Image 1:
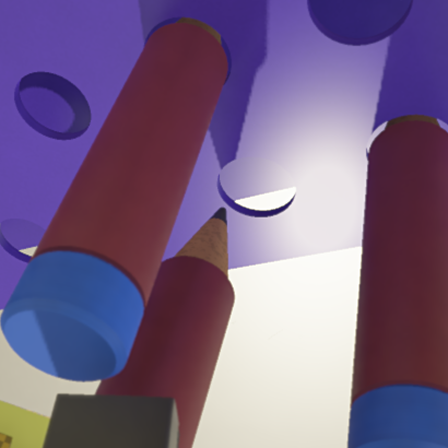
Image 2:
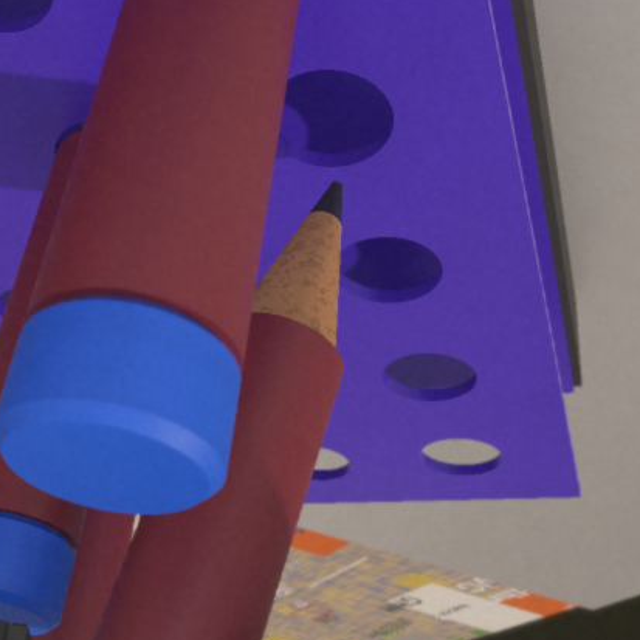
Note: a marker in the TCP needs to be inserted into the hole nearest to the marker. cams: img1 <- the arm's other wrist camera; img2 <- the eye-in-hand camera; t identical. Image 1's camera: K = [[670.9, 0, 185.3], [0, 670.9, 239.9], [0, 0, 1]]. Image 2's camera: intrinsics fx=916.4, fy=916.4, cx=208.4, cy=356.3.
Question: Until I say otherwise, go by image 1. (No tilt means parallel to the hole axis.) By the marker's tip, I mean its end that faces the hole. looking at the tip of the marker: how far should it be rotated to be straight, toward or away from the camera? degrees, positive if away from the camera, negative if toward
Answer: -10°
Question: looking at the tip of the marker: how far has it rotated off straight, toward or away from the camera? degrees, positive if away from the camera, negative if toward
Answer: +10°
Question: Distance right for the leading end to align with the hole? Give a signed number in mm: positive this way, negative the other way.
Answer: 5.7
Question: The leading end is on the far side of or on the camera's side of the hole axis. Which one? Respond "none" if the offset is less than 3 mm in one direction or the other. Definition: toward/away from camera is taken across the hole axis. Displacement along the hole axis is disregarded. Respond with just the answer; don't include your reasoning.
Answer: Far side
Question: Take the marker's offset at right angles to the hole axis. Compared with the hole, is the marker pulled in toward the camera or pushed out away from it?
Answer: Pushed out
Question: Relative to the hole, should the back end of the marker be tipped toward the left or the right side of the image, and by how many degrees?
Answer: Toward the right side, 2 degrees
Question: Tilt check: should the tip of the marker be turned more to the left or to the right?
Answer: left
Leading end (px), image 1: (222,210)
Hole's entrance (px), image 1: (255,188)
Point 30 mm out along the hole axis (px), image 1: (230,292)
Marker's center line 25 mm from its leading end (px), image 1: (195,280)
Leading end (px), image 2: (337,185)
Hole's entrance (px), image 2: (328,121)
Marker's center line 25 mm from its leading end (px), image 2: (285,331)
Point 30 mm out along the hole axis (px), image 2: (306,303)
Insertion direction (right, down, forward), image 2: [0.15, -0.84, 0.52]
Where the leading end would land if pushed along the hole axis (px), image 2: (339,157)
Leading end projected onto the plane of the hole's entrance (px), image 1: (227,193)
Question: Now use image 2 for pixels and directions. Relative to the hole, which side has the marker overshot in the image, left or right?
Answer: Right
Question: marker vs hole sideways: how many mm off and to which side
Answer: 2.1 mm, right
